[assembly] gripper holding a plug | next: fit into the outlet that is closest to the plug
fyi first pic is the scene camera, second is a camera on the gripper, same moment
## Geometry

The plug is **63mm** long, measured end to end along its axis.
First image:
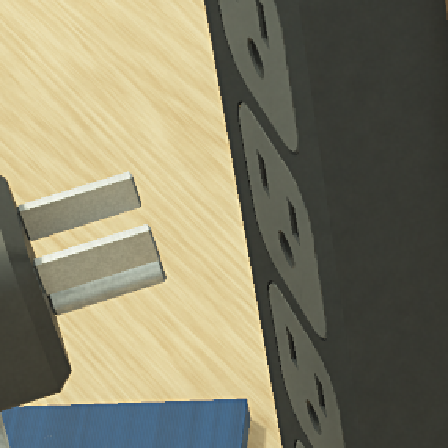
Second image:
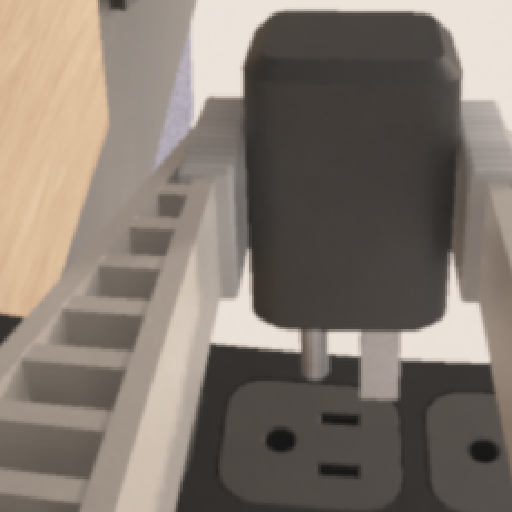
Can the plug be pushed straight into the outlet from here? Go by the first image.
No. Swing the plug's rear end 8° toward the camera, pivoting on its leading end. Move the plug 3.8 mm down in the image and 3.4 mm away from the camera. Then guide it straight in.
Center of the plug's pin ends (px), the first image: (154, 239)
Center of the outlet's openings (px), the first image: (282, 221)
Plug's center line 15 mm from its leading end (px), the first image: (56, 269)
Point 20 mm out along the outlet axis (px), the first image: (159, 263)
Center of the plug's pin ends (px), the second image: (348, 373)
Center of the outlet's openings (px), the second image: (311, 442)
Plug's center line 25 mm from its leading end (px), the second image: (349, 255)
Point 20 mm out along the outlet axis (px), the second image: (319, 372)
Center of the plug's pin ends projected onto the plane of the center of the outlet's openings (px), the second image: (338, 443)
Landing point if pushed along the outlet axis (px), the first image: (278, 197)
